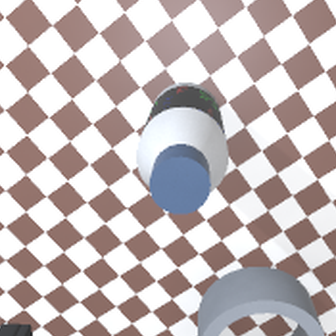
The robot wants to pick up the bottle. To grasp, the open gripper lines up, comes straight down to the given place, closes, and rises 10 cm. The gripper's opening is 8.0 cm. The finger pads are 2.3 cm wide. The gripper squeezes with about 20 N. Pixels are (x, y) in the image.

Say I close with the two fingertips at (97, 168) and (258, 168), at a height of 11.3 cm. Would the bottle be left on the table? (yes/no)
no
